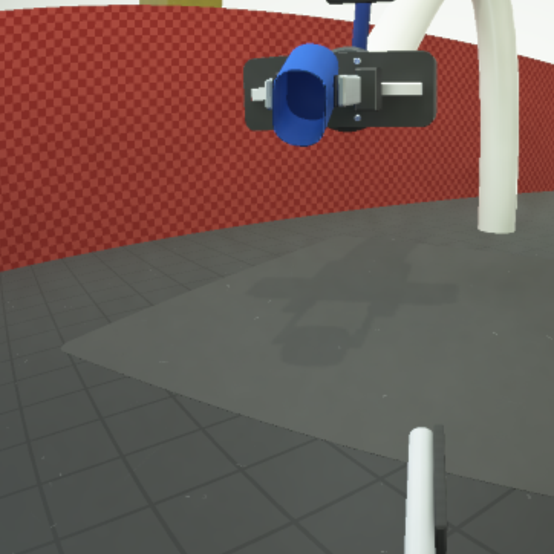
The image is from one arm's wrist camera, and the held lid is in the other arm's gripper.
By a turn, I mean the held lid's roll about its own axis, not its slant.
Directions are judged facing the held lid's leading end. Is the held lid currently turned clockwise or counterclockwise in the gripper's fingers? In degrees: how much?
clockwise, 12°

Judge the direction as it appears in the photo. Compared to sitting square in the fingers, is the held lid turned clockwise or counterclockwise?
clockwise

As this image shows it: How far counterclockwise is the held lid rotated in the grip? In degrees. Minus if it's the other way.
-12

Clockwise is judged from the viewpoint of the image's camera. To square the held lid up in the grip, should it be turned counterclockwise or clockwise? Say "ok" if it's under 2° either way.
counterclockwise
